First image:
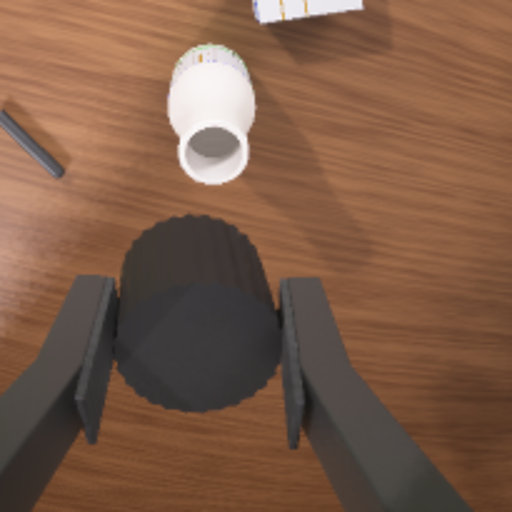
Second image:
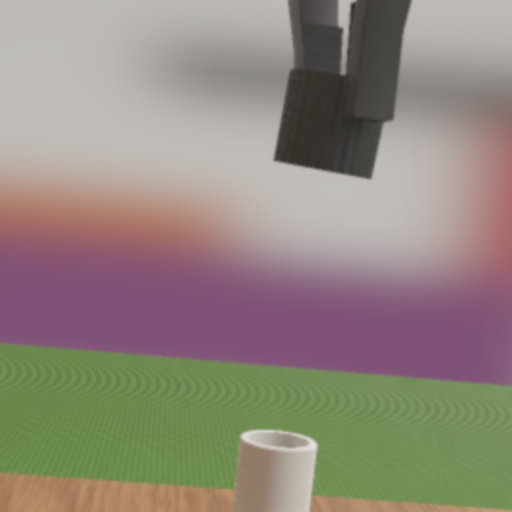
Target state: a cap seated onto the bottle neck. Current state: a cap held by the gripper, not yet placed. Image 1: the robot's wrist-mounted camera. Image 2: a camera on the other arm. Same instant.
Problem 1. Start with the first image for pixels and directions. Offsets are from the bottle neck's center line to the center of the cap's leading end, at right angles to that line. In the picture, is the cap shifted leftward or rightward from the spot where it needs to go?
It's shifted leftward.

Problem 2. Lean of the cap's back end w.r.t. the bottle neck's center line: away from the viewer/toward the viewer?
toward

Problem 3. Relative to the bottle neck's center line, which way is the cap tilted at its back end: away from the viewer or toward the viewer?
toward

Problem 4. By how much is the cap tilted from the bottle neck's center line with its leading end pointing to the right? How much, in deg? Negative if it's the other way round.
-4

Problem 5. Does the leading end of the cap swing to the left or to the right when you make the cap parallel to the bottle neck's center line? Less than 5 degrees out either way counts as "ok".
ok

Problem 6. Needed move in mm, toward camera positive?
-6.7 mm

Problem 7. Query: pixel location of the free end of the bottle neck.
(213, 153)

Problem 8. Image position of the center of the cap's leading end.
(192, 277)

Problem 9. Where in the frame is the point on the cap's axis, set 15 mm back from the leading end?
(196, 319)

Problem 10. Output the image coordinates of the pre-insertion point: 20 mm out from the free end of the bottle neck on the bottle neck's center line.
(215, 179)

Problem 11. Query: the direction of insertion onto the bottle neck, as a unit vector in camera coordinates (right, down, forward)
[-0.04, -0.33, 0.94]

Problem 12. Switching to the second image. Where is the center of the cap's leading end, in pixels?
(322, 170)

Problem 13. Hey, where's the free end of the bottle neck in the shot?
(278, 439)

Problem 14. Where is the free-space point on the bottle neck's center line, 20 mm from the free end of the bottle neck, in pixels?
(285, 375)

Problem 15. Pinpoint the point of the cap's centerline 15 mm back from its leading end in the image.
(332, 116)

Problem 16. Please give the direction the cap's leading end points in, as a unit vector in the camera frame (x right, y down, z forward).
[-0.18, 0.94, 0.30]

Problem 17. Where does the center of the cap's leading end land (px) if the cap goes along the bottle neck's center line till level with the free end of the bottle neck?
(291, 435)

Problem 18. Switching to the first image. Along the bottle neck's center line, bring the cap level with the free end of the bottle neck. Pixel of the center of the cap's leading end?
(195, 135)
